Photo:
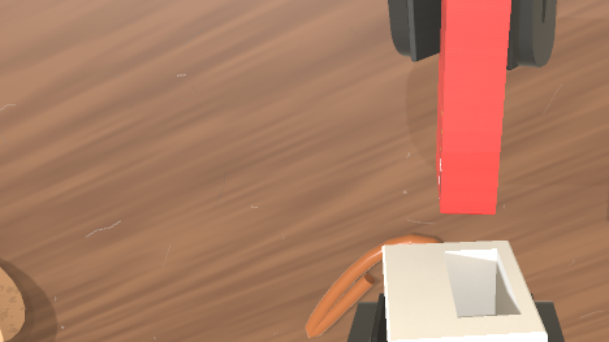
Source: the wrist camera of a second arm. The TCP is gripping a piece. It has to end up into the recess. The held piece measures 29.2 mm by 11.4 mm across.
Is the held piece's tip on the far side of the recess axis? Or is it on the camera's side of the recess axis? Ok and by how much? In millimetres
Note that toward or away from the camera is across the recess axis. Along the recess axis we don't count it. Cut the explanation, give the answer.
far side, 18.5 mm

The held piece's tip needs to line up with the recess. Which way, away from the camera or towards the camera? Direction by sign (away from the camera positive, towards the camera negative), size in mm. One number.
-18.5

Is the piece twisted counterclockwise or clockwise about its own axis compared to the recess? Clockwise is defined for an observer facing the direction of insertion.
clockwise

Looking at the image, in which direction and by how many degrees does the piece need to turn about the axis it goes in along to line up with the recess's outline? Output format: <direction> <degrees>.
counterclockwise 3

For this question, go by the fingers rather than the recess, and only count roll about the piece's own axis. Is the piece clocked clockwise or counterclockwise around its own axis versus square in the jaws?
counterclockwise

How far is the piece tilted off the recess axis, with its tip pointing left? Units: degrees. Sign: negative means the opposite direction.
2

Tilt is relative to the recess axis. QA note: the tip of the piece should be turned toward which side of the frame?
Right

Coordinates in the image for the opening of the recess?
[479, 280]

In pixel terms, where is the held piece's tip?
[463, 190]

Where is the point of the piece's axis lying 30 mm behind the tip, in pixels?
[470, 46]

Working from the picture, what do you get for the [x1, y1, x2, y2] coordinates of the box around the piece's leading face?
[435, 167, 495, 215]

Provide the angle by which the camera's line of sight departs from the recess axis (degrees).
63°

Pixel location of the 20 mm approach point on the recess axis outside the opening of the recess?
[480, 189]

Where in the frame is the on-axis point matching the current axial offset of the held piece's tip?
[480, 222]

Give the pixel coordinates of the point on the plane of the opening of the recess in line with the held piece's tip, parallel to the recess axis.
[463, 243]
